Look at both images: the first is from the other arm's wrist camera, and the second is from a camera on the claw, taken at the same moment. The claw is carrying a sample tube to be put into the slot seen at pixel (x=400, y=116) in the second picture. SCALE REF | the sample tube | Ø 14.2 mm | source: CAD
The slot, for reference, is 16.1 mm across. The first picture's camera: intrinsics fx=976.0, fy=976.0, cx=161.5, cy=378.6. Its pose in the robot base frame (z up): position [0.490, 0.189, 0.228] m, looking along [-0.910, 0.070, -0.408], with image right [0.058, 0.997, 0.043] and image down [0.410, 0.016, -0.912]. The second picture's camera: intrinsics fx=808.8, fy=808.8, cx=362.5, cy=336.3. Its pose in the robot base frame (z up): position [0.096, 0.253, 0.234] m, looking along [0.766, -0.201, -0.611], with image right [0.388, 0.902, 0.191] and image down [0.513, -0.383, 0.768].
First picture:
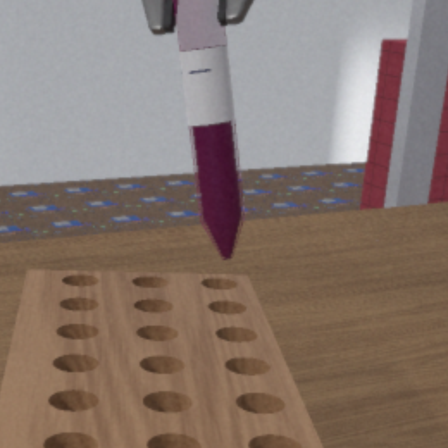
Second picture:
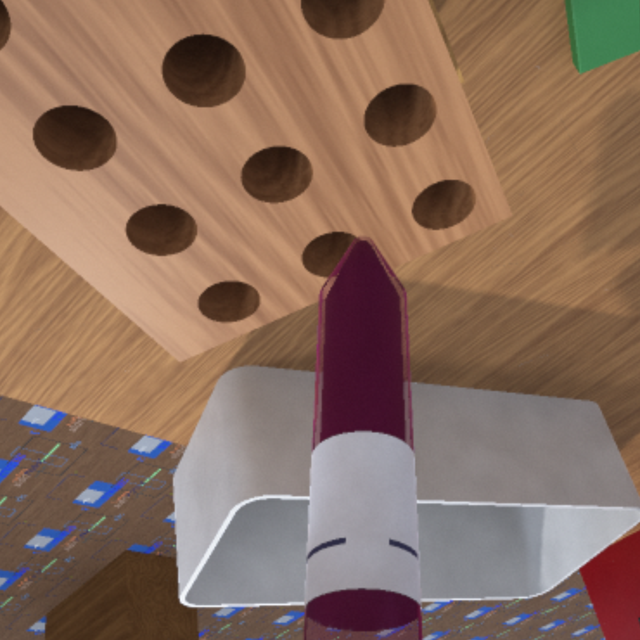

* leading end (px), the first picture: (227, 258)
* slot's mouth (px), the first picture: (260, 403)
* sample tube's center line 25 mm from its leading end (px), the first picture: (218, 179)
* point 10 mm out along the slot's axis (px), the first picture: (262, 374)
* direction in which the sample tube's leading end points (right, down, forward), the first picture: [0.13, 0.93, 0.34]
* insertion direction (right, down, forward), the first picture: [-0.04, 0.91, 0.41]
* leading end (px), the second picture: (363, 243)
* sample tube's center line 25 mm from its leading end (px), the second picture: (363, 359)
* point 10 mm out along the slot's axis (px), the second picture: (410, 145)
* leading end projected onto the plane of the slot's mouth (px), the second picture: (322, 93)
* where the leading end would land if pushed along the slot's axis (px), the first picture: (217, 384)
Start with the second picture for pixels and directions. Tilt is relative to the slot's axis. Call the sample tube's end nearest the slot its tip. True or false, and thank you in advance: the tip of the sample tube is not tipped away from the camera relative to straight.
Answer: False
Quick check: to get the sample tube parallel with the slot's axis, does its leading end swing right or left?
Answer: left
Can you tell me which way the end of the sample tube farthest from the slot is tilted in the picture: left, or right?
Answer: Left
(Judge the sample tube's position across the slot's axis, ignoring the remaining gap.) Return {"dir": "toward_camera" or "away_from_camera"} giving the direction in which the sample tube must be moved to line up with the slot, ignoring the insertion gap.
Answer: {"dir": "away_from_camera"}
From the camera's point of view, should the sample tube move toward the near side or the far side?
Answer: Toward the far side.
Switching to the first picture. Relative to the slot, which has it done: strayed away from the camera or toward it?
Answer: away
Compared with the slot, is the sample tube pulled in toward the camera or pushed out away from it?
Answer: Pushed out
